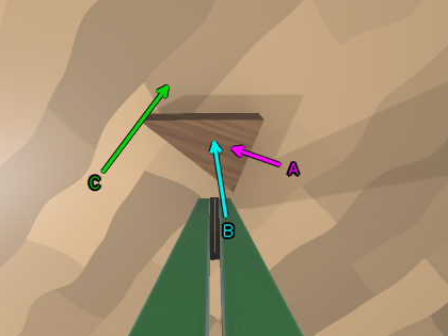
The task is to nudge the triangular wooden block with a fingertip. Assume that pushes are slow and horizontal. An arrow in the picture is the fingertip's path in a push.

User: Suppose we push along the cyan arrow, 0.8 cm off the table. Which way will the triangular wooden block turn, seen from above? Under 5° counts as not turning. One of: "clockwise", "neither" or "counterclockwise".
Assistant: counterclockwise
